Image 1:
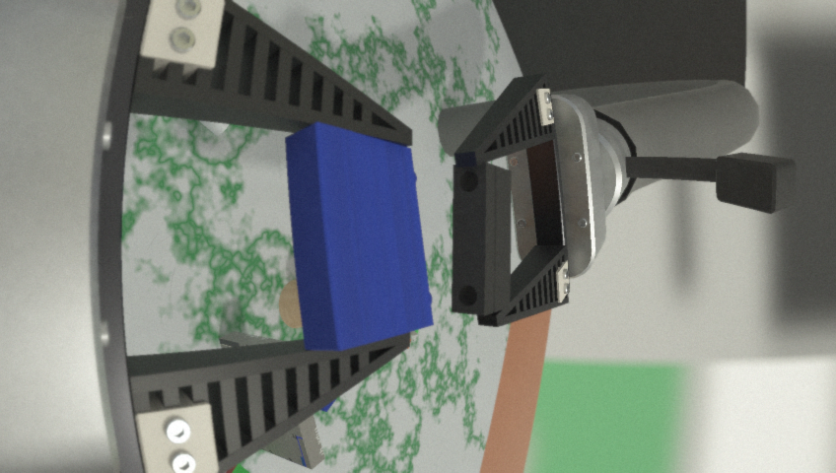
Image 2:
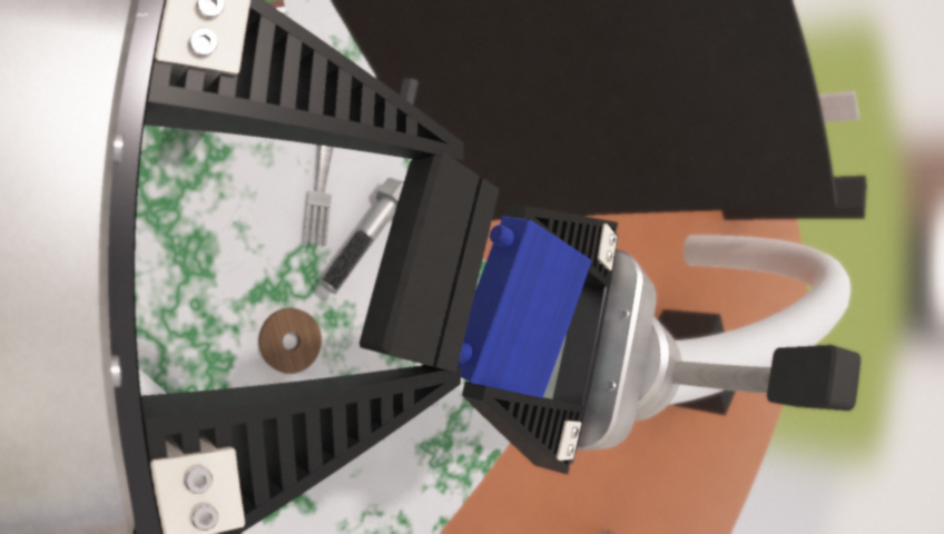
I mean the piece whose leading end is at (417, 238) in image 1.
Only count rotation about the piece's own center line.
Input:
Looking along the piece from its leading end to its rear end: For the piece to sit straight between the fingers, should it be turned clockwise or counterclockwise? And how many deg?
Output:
9° counterclockwise
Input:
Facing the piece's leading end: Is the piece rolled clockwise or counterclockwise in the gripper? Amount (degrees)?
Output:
9° clockwise
